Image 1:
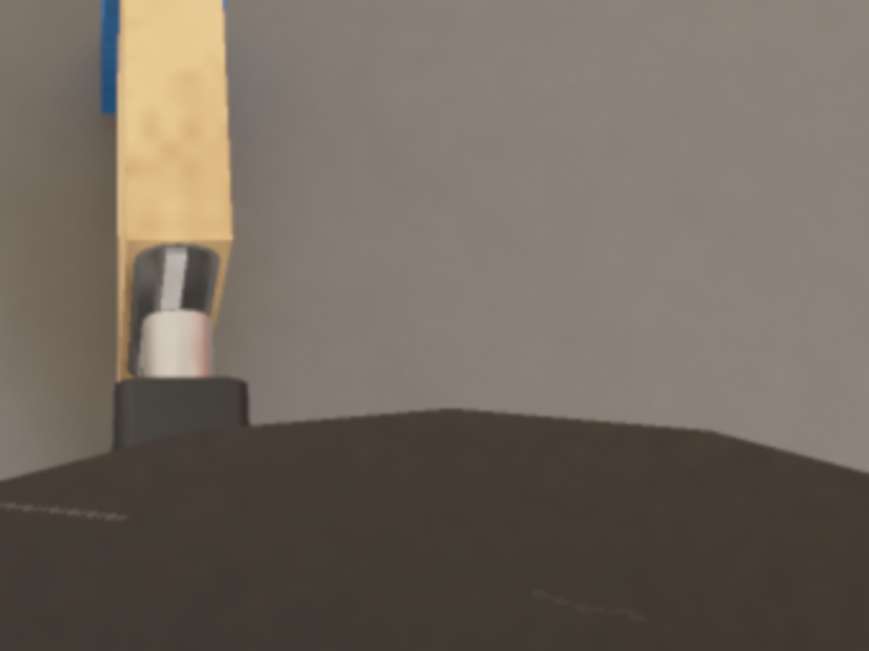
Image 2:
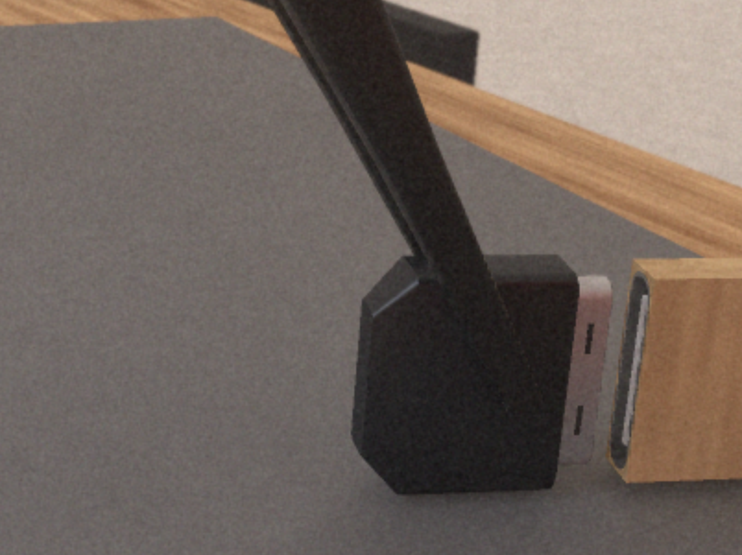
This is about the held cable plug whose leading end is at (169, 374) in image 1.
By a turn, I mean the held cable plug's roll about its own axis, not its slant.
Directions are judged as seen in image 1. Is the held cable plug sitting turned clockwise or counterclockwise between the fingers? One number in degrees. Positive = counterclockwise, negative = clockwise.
0.0

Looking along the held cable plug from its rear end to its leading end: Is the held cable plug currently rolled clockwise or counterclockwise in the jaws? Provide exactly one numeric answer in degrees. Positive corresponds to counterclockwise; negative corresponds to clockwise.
0.0
